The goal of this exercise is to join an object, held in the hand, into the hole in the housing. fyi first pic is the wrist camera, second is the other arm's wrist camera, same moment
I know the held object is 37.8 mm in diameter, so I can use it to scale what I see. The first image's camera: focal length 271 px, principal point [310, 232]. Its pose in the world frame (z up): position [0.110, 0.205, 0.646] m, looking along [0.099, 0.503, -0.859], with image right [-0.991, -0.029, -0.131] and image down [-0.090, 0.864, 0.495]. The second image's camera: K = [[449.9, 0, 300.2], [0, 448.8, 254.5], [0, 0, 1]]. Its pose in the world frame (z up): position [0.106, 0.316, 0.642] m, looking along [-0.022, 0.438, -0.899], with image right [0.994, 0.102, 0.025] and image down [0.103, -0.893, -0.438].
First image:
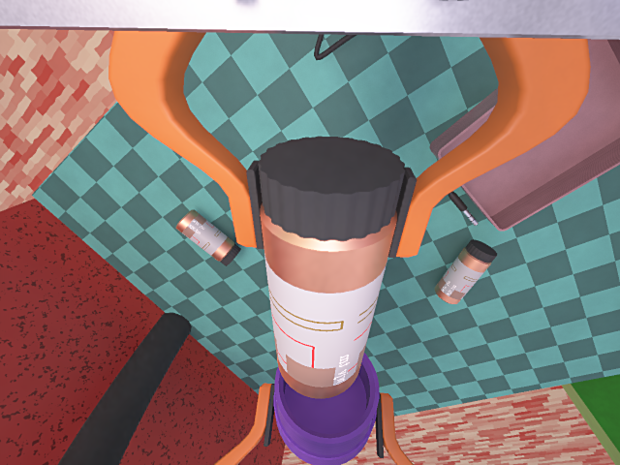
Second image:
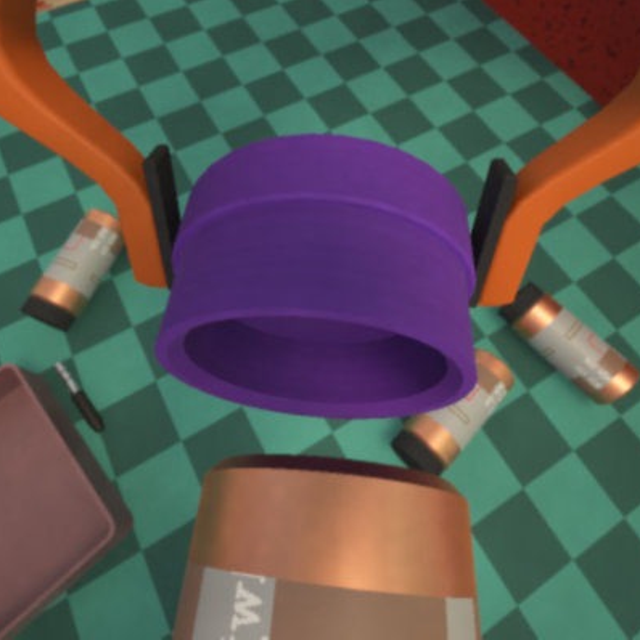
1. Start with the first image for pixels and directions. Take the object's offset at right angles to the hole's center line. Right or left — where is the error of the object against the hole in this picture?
Left
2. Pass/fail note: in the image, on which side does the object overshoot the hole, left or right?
Left
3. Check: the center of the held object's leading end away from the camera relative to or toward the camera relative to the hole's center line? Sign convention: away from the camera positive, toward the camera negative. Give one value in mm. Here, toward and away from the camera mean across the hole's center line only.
+4.5
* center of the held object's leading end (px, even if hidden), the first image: [318, 355]
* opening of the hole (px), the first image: [326, 380]
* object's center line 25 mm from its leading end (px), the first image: [320, 323]
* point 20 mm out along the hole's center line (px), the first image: [329, 358]
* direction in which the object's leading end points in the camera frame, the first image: [-0.01, 0.80, 0.60]
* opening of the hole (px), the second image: [311, 378]
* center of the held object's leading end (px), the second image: [333, 476]
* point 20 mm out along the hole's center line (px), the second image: [299, 525]
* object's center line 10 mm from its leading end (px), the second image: [329, 556]
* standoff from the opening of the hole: 13.1 mm
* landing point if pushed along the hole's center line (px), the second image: [338, 390]
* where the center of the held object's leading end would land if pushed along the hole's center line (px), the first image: [318, 369]
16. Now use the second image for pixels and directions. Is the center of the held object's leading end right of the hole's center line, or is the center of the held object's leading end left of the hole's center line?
right
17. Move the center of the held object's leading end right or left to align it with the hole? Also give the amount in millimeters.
4.3 mm left
